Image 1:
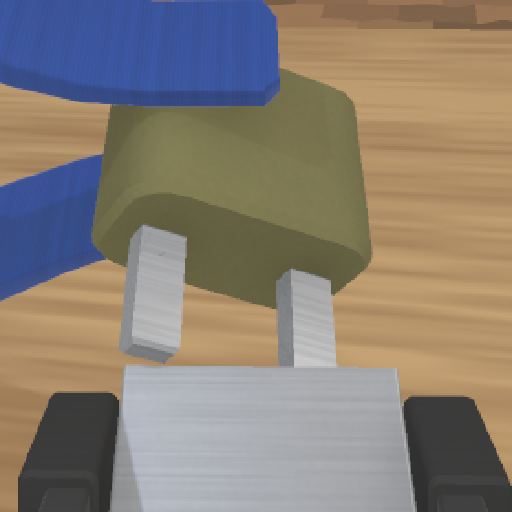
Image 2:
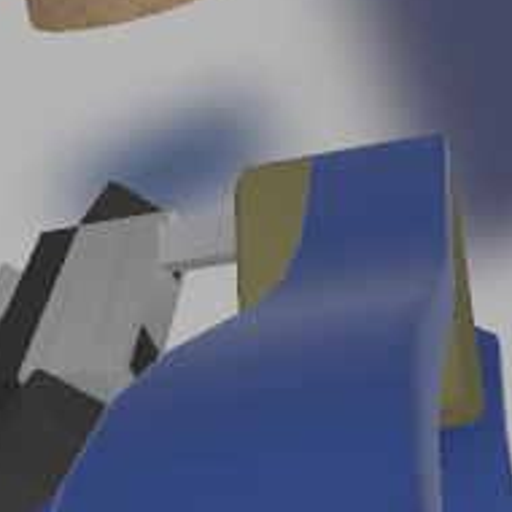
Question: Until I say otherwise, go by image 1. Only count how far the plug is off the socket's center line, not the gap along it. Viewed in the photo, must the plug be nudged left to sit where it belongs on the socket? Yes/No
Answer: No
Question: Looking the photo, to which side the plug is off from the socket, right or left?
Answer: Left
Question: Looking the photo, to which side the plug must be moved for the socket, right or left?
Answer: Right
